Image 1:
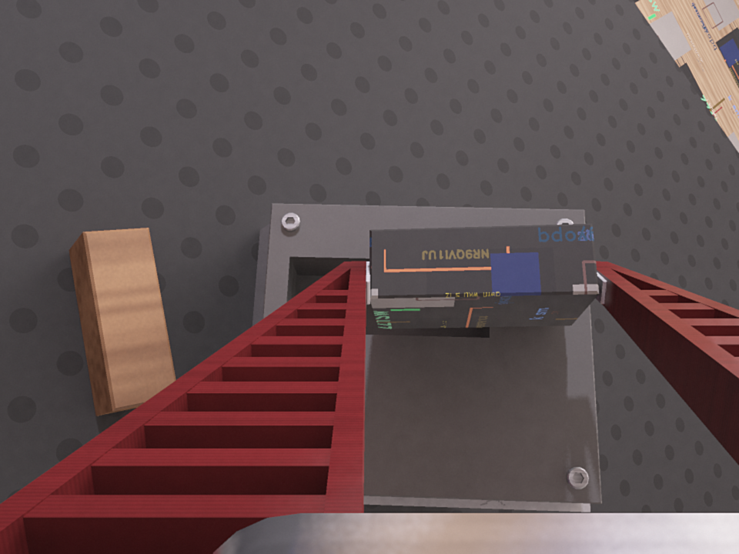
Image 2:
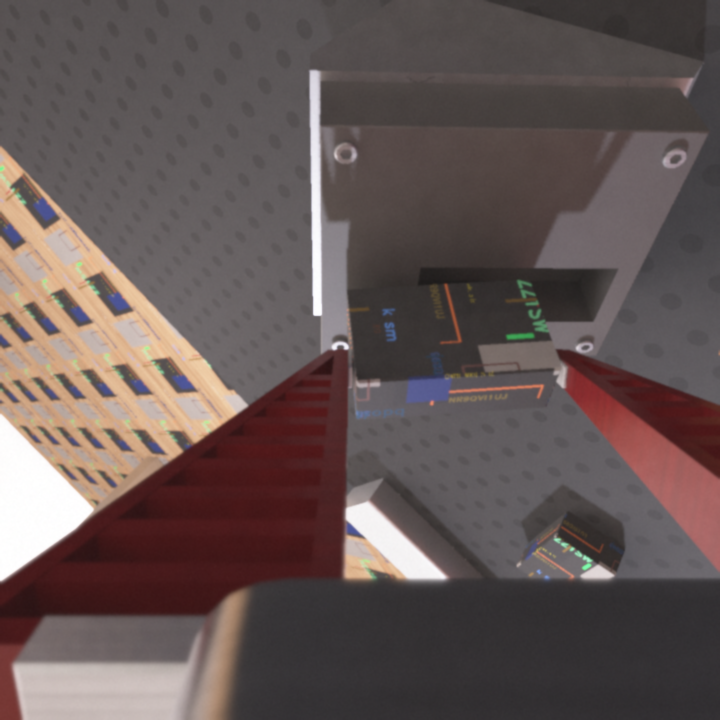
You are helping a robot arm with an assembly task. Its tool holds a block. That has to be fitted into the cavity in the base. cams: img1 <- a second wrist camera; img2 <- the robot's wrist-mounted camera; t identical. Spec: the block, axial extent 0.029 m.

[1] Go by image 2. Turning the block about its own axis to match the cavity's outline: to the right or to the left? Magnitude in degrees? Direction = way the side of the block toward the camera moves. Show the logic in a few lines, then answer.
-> Across its leading end, its midline runs from (348, 309) to (520, 299)
Matched to the cavity, that would run from (348, 307) to (519, 301)
So it's rolled about 2° to the left
=> Right, 2°

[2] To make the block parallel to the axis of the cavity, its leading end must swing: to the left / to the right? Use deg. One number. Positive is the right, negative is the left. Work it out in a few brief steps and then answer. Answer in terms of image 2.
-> Leading end at (435, 304)
20 mm back along its center line: (449, 364)
If it were straight, that would be at (444, 364)
The difference has a component of 4.6 px to the right
At about 4.28 px/mm, that's 4.6 / 4.28 = 1.1 mm
Its back end leans asin(1.1 / 20) = 3° that way, so its leading end points to the left
=> 3

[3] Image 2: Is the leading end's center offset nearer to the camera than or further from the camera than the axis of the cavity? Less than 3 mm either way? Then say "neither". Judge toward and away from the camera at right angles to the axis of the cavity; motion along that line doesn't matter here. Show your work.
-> Image 2: leading end at (435, 304), cavity at (511, 296)
Image 1: leading end at (472, 297), cavity at (387, 296)
Let g be the gap along the axis, d the offset away from image 2's camera, and s the offset to the right in image 2
s ≈ -19.3 mm
In image 2 it looks -3.1 mm out along the axis: 0.73 g + 0.68 d + 0.05 s = -3.1
In image 1 it looks -0.4 mm out along the axis: 0.26 g + 0.92 d - 0.28 s = -0.4
Solving: g = 4.0 mm, d = -7.4 mm
=> Nearer

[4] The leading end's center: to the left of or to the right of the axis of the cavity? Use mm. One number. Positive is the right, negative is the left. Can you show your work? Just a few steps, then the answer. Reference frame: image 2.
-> Leading end at (435, 304), cavity at (511, 296)
Gap along the axis ≈ 4.0 mm
Pushed straight in, it lands at (433, 293)
Its miss has a component of 75.6 px to the left
Scale that way ≈ 3.92 px/mm
Offset = 75.6 / 3.92 = 19.3 mm
=> -19.3

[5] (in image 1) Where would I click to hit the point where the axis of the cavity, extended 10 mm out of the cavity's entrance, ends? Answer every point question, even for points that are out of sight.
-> (387, 285)

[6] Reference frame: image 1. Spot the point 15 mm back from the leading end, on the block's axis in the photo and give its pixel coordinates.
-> (476, 280)

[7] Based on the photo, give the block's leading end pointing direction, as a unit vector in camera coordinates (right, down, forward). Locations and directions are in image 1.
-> [0.08, 0.29, 0.95]

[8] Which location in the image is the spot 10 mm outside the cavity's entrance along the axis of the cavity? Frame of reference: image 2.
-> (518, 324)

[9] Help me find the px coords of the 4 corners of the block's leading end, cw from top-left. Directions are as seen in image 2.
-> (348, 289), (526, 279), (515, 317), (348, 327)

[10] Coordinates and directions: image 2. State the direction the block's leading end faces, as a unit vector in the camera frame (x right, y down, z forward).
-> [-0.08, -0.77, 0.63]

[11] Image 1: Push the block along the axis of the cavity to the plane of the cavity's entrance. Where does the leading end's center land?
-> (470, 301)
